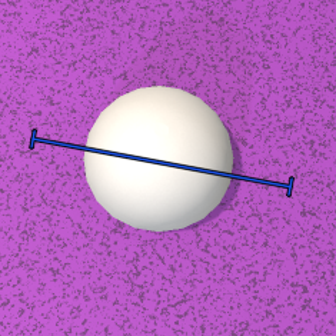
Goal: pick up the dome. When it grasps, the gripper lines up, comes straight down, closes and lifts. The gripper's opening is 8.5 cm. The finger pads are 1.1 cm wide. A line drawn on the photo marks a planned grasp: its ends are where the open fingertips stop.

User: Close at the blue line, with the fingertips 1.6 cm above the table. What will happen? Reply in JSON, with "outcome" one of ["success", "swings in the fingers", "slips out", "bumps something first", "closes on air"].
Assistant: {"outcome": "slips out"}
